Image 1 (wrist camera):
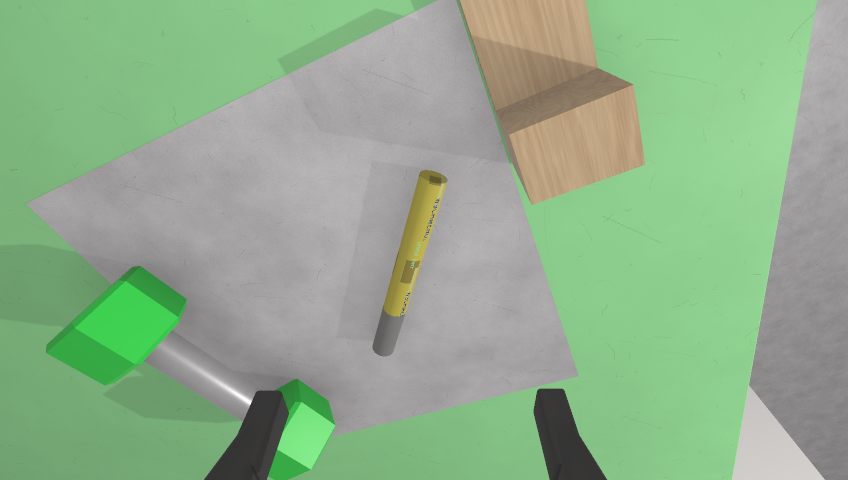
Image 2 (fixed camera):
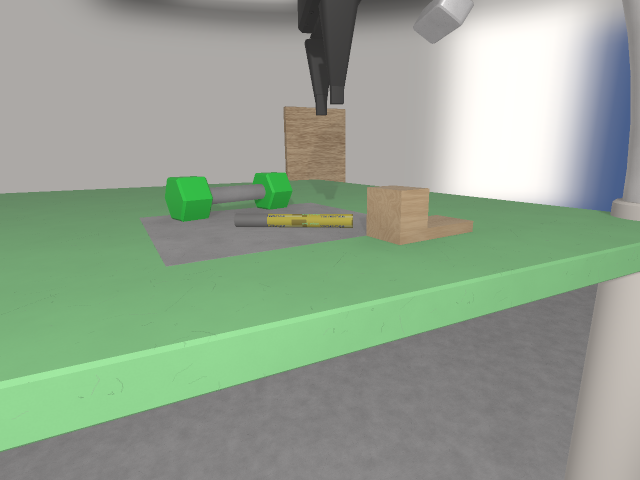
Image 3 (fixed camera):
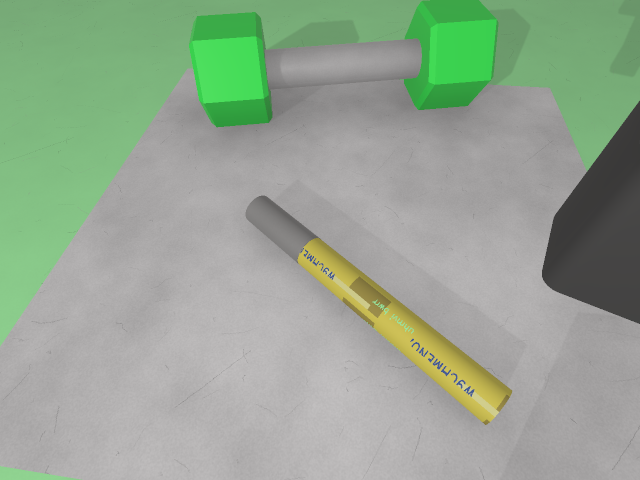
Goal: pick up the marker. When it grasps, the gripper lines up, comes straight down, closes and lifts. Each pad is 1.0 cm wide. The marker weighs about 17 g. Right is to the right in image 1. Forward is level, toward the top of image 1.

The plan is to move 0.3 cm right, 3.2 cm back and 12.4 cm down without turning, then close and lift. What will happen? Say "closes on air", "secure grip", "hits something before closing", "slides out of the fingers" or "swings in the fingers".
secure grip

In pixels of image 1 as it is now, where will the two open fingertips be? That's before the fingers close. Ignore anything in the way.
(361, 262) and (488, 259)

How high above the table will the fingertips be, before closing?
0.6 cm
